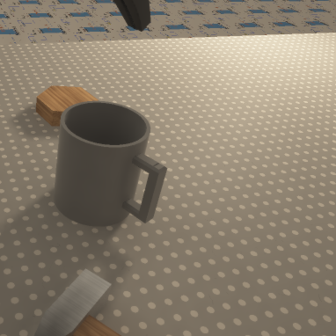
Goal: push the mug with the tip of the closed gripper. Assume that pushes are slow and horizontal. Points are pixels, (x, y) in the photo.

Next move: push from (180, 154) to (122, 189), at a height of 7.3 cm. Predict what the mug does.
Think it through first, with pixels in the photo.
In the photo, it goes mostly left.
The center of mass is at (102, 171). Projected to the push's height, it's at (107, 141).
The push's line passes below the center of mass.
Pushing left, below the center of mass, turns it clockwise.
Answer: It slides, and turns clockwise by about 45° (seen from above).
